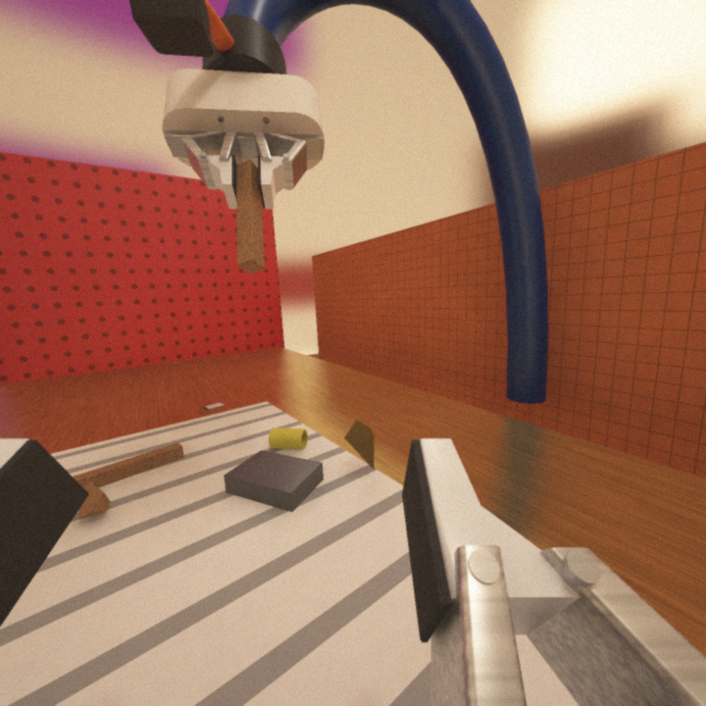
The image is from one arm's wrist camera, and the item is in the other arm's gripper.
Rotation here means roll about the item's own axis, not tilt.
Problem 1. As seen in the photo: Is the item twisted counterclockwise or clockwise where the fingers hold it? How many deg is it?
28° counterclockwise
